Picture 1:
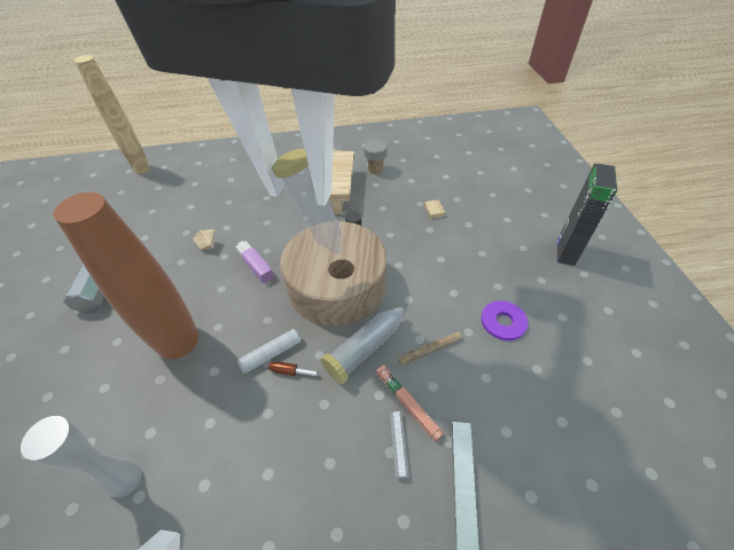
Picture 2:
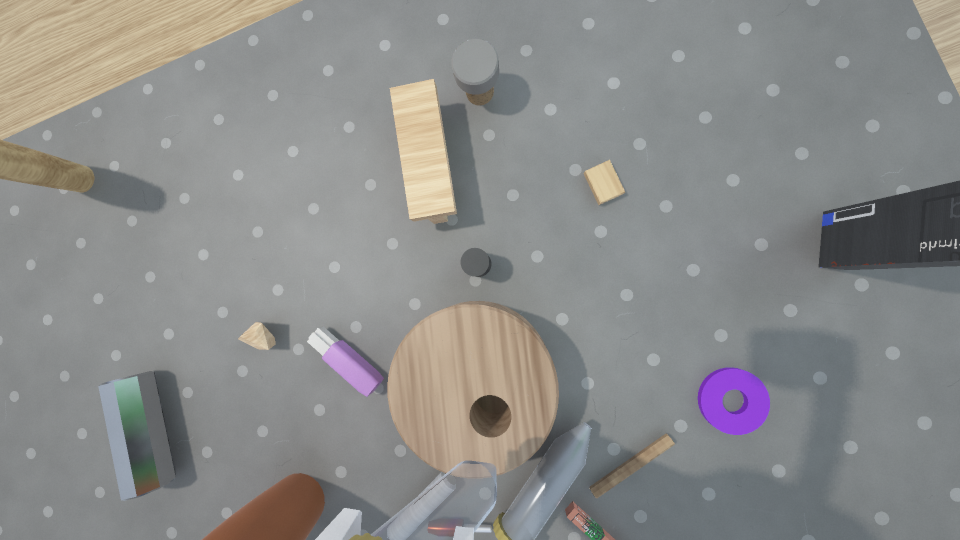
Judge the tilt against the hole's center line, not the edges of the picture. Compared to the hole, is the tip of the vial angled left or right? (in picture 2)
Right.
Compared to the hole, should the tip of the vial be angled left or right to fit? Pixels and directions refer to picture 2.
Left.
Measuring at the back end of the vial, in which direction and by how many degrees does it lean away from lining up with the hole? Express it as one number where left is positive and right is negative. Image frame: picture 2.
+20°
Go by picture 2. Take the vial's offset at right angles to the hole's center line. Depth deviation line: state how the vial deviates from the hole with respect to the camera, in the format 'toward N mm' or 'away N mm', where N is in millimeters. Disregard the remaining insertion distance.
away 10.7 mm
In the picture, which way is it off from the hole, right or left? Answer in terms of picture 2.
right
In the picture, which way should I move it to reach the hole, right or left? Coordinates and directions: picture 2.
left
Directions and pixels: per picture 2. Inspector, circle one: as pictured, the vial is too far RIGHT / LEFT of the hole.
Right
